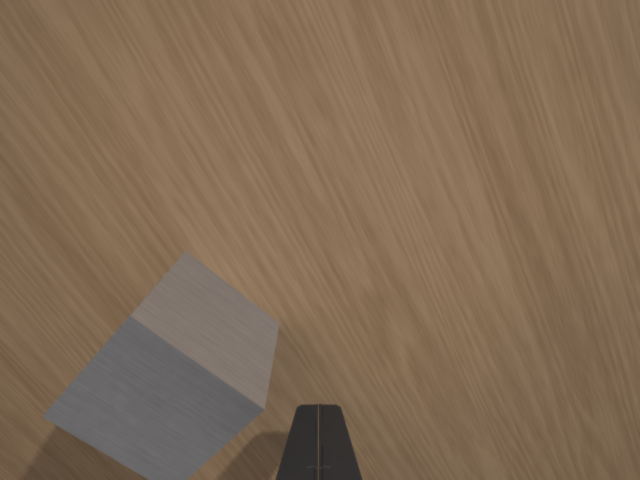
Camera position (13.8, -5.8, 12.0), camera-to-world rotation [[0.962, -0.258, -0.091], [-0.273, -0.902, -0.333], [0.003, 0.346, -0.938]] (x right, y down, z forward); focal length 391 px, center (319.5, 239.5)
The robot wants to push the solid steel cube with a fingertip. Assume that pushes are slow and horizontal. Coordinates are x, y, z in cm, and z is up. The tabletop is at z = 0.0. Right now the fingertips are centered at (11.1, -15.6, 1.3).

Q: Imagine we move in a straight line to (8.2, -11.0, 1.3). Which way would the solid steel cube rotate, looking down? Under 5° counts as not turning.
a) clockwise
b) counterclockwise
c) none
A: b
